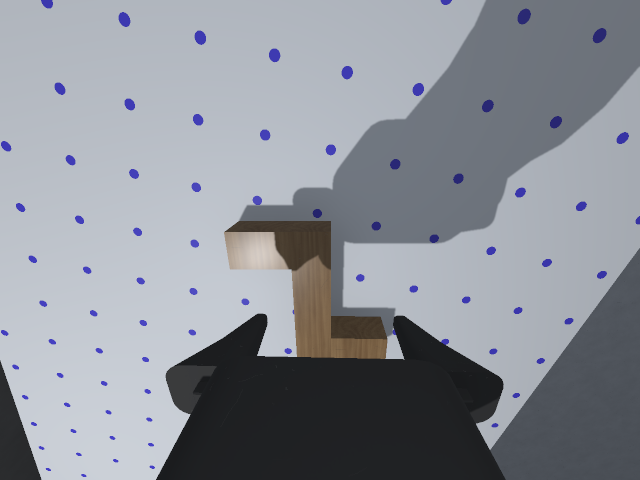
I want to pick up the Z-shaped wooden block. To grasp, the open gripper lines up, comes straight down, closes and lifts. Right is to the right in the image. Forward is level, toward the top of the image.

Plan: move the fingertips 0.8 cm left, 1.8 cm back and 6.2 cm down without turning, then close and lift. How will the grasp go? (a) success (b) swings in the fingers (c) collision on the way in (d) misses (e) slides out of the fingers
a

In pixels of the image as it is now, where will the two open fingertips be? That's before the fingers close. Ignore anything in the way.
[276, 289] and [363, 290]

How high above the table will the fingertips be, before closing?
0.7 cm
